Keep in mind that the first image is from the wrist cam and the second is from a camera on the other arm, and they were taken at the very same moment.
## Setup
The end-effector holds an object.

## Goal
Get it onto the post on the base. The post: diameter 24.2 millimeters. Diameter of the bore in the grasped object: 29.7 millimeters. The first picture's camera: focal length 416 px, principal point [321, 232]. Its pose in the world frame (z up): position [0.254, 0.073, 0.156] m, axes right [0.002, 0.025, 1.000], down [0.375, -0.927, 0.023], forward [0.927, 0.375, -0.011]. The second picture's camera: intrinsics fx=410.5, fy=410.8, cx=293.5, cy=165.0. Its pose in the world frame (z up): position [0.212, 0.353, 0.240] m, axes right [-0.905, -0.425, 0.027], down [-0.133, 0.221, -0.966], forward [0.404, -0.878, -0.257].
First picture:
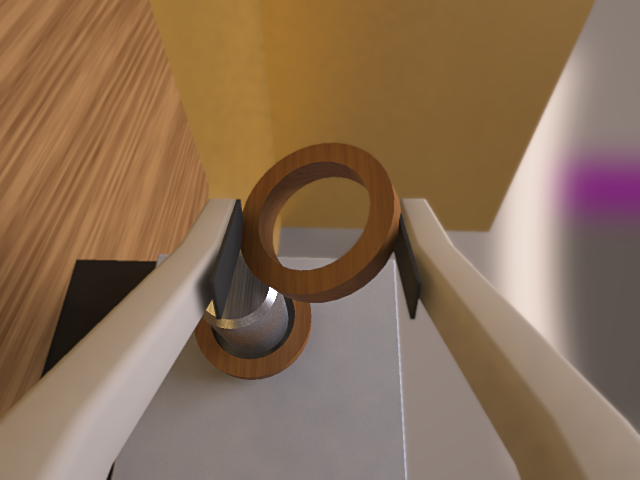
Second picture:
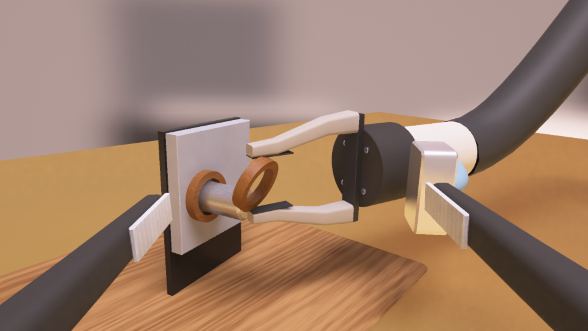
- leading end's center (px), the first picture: [323, 226]
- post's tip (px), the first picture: [233, 283]
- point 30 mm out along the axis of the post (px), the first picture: [206, 236]
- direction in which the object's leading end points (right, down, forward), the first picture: [0.37, 0.40, 0.83]
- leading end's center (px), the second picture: [251, 181]
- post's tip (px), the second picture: [248, 205]
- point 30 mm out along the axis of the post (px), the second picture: [282, 213]
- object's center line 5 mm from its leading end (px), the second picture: [257, 184]
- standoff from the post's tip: 11.6 mm
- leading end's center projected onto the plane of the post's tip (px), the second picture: [238, 178]
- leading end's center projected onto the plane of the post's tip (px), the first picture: [323, 244]

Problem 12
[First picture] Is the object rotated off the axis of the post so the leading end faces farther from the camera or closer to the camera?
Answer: closer

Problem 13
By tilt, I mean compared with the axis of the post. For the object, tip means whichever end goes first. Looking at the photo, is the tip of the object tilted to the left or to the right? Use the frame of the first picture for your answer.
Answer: To the right.

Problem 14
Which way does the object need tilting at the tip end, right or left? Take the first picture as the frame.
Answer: Left

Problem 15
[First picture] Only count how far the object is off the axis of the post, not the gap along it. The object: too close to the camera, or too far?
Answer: Too far

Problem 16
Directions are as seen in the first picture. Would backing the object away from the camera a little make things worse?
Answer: Yes

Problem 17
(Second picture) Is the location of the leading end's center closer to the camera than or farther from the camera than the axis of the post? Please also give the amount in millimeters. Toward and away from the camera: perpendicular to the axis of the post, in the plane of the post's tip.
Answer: 20.7 mm closer

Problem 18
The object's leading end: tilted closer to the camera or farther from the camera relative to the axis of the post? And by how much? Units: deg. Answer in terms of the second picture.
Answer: 9.2° closer
